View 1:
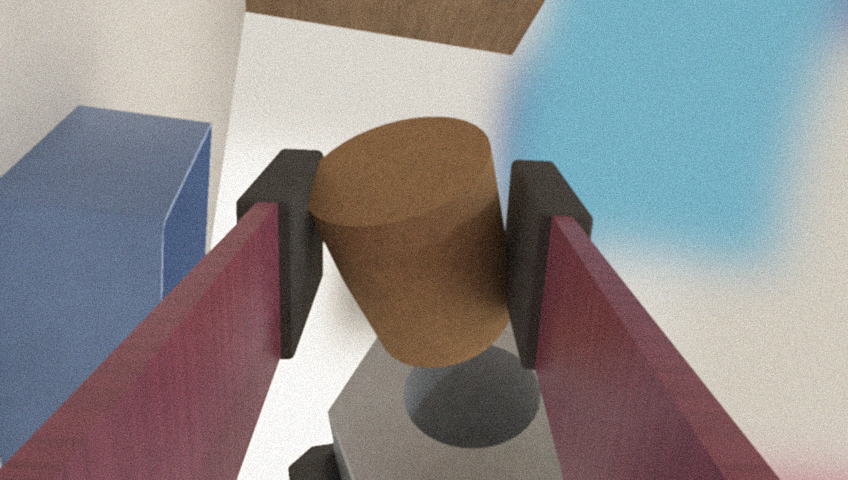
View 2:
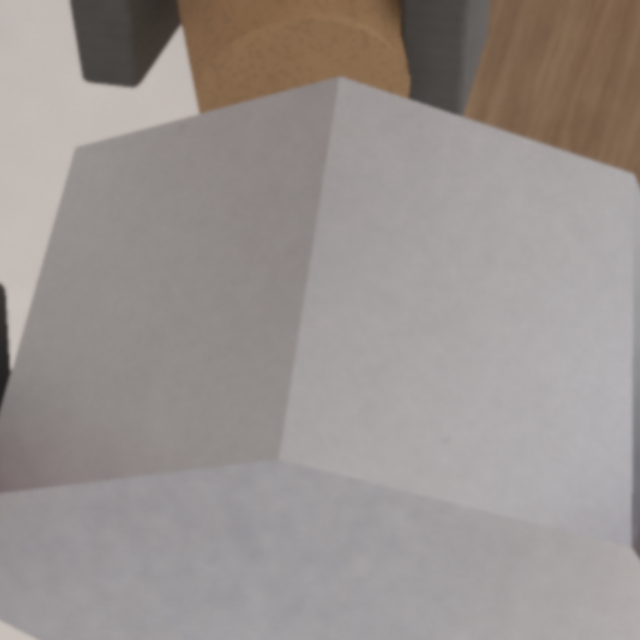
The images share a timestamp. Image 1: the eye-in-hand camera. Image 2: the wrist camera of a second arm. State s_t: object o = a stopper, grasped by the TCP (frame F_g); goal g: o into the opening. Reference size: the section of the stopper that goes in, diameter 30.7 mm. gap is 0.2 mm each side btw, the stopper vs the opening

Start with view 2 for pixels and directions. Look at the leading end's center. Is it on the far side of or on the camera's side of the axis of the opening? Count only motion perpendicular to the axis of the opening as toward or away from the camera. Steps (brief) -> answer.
View 2: leading end at [303, 100], opening at [321, 329]
View 1: leading end at [444, 316], opening at [471, 391]
Let g be the gap along the axis, d the offset away from view 2's camera, and s the offset to the right in view 2
s ≈ -6.5 mm
In view 2 it looks 28.0 mm out along the axis: 0.85 g - 0.53 d - 0.01 s = 28.0
In view 1 it looks 14.5 mm out along the axis: 0.66 g + 0.73 d + 0.16 s = 14.5
Solving: g = 29.5 mm, d = -5.4 mm
Answer: Camera's side
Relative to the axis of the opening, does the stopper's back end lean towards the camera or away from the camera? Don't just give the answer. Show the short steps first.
Leading end at [303, 100]
10 mm back along its center line: [298, 42]
If it were straight, that would be at [314, 41]
The difference has a component of 1.9 px away from the camera
At about 5.65 px/mm, that's 1.9 / 5.65 = 0.3 mm
Its back end leans asin(0.3 / 10) = 2° that way, so its leading end points towards the camera
Answer: Away
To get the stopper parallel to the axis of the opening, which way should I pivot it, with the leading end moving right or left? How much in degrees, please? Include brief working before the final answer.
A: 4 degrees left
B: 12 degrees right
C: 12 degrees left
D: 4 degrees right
Leading end at [303, 100]
10 mm back along its center line: [298, 42]
If it were straight, that would be at [314, 41]
The difference has a component of 15.5 px left
At about 7.78 px/mm, that's 15.5 / 7.78 = 2.0 mm
Its back end leans asin(2.0 / 10) = 12° that way, so its leading end points right
Answer: C
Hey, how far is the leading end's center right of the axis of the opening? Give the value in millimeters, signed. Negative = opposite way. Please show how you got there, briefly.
Leading end at [303, 100], opening at [321, 329]
Gap along the axis ≈ 29.6 mm
Pushed straight in, it lands at [269, 295]
Its miss has a component of 56.3 px left
Scale that way ≈ 8.65 px/mm
Offset = 56.3 / 8.65 = 6.5 mm
Answer: -6.5
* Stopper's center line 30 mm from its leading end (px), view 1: [403, 191]
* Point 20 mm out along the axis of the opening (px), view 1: [470, 327]
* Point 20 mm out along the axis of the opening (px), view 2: [341, 195]
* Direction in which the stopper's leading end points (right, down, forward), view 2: [0.09, 0.87, -0.48]
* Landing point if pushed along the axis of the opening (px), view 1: [448, 415]
